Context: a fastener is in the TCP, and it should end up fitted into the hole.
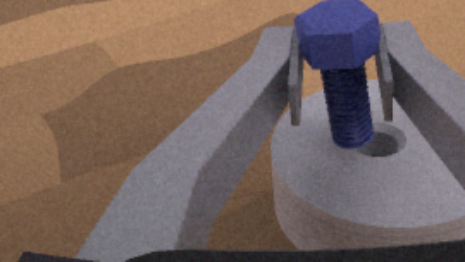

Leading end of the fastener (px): (353, 137)
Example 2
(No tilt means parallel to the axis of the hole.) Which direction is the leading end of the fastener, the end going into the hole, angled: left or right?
right
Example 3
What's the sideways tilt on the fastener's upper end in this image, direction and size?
Left, 8°
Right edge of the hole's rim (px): (399, 139)
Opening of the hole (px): (377, 139)
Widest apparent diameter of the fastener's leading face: 41 px
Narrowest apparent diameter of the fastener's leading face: 24 px
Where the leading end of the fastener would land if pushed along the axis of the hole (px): (353, 142)
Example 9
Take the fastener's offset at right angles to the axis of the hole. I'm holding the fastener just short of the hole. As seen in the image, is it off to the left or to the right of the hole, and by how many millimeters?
To the left, 6.8 mm
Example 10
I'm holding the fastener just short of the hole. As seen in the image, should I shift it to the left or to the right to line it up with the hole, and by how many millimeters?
To the right, 6.8 mm
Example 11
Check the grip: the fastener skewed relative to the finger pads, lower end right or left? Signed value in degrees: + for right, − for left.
5
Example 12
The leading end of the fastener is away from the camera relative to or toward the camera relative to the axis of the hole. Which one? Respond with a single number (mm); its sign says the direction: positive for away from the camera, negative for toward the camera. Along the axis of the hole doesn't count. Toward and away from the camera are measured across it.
-1.8
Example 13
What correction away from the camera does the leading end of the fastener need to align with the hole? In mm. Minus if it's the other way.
1.8
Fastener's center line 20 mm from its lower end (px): (344, 76)
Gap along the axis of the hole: 1.8 mm
